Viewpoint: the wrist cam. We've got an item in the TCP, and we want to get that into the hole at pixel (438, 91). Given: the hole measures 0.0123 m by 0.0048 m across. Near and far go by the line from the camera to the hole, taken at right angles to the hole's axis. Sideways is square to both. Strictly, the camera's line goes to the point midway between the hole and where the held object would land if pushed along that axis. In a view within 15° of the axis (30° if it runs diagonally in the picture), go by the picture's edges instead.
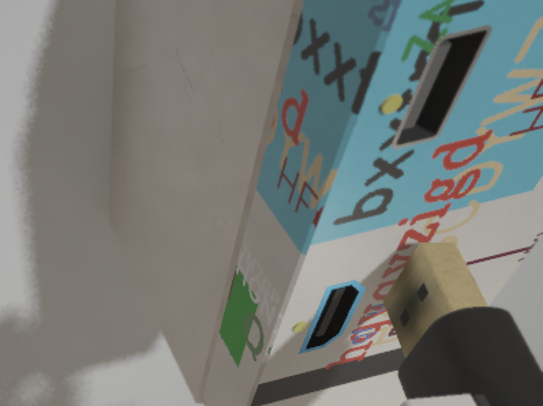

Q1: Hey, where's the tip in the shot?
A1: (416, 272)
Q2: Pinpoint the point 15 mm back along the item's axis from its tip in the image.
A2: (458, 364)
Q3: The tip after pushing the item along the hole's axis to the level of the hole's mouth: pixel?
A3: (407, 261)
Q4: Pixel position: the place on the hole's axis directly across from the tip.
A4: (450, 102)
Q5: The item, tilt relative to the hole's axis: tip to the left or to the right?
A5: Right
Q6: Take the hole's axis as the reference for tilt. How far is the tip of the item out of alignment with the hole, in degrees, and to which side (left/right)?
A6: 10.0 degrees, right
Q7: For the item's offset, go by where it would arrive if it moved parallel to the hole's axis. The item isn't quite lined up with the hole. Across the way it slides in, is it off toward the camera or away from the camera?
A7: away
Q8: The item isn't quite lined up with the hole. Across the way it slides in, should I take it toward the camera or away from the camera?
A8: toward
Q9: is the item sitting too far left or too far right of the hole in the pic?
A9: too far left
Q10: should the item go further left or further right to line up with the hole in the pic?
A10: further right
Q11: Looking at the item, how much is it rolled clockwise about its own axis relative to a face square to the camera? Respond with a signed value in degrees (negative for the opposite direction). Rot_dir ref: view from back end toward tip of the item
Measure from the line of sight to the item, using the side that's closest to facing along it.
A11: 35.8
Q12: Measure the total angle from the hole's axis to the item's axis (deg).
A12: 13.8°
